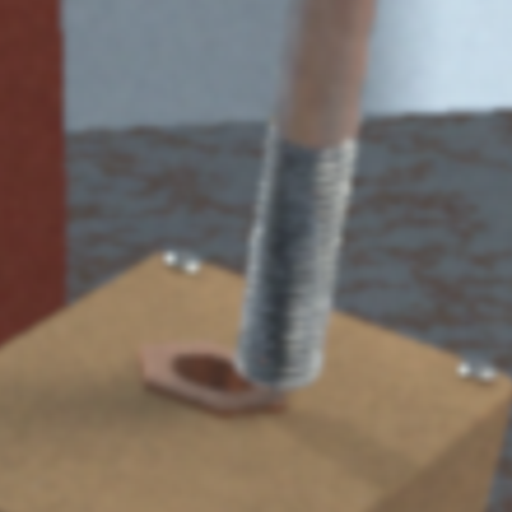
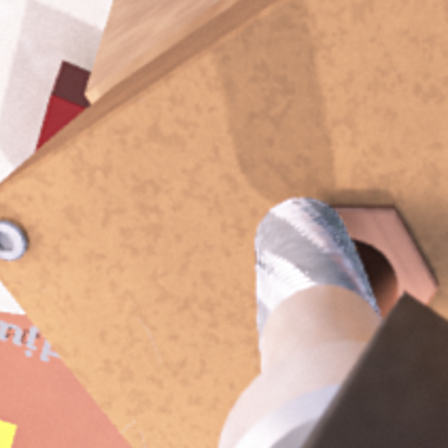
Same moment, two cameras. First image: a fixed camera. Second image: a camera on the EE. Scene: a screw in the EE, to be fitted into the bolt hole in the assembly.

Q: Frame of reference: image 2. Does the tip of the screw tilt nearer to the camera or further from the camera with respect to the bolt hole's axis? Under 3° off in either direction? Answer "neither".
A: Further
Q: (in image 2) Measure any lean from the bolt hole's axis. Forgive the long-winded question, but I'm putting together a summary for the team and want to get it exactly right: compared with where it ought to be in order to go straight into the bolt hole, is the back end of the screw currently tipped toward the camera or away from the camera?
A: Toward
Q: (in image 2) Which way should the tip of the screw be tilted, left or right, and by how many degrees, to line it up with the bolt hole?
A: Right, 8 degrees
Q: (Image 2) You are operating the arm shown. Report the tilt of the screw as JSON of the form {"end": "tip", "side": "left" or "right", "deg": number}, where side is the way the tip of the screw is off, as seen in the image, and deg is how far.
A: {"end": "tip", "side": "left", "deg": 8}
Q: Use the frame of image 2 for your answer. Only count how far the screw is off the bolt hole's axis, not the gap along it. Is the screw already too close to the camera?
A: Yes
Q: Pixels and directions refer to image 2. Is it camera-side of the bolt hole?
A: Yes.
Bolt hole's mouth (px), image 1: (214, 372)
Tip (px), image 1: (276, 368)
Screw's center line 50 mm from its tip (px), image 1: (324, 56)
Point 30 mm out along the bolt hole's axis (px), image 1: (259, 175)
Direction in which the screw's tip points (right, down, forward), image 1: [-0.07, 0.87, 0.49]
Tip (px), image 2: (302, 245)
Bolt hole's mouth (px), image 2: (348, 287)
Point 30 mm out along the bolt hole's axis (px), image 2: (322, 392)
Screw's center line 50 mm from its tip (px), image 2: (332, 388)
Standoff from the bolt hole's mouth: 3.5 mm
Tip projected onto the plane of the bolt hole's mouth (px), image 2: (306, 236)
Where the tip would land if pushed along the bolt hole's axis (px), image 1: (271, 390)
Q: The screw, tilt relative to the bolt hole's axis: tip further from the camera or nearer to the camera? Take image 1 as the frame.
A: Further
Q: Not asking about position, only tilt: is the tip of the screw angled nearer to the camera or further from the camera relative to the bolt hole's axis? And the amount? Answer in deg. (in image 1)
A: Further, 11°
